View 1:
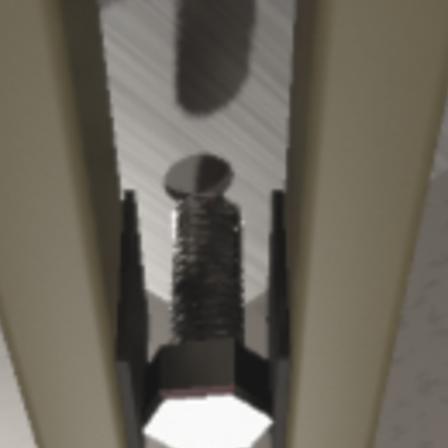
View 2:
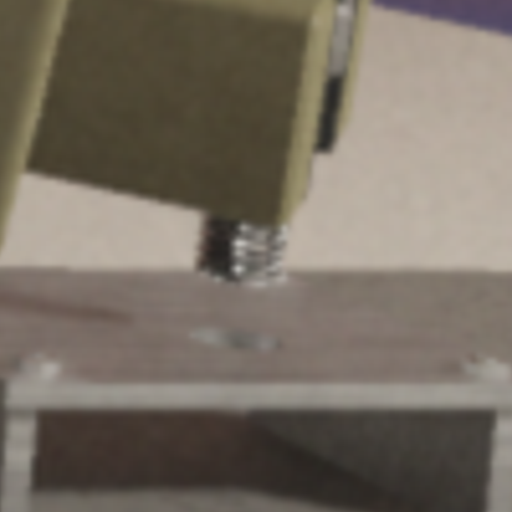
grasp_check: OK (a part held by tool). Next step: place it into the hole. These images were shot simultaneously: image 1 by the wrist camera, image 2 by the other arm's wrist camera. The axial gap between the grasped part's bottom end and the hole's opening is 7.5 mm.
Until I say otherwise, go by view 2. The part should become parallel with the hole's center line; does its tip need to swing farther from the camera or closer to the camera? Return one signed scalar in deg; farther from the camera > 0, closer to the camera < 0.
-11
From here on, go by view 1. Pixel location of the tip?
x=207, y=213
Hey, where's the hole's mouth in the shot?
x=198, y=179
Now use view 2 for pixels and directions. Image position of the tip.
x=236, y=271
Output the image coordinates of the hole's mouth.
x=237, y=339
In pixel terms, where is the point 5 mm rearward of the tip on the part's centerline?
x=243, y=229
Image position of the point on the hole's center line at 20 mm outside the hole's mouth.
x=254, y=160
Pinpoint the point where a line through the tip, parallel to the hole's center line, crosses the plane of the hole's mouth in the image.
x=230, y=338
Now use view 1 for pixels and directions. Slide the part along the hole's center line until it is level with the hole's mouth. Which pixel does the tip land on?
x=198, y=175
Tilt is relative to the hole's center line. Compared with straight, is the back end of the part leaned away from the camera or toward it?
Away from the camera
